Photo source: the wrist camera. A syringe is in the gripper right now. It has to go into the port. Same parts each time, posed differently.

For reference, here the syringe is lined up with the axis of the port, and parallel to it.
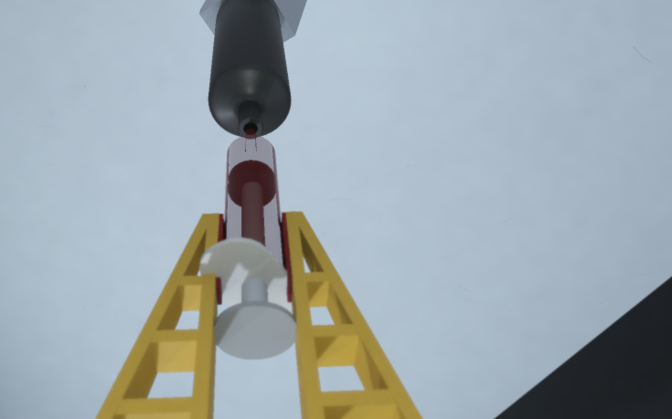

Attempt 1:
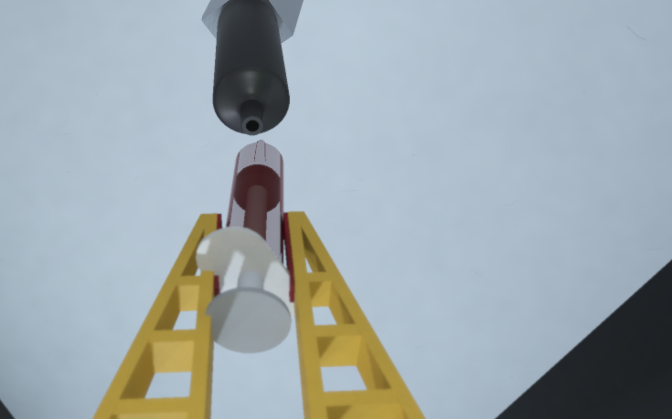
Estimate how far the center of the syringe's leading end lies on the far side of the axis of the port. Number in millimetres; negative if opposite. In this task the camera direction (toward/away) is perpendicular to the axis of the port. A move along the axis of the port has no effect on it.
-2.8
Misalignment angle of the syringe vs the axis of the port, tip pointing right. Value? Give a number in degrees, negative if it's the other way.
3.8
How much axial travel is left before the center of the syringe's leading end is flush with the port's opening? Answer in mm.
17.8 mm
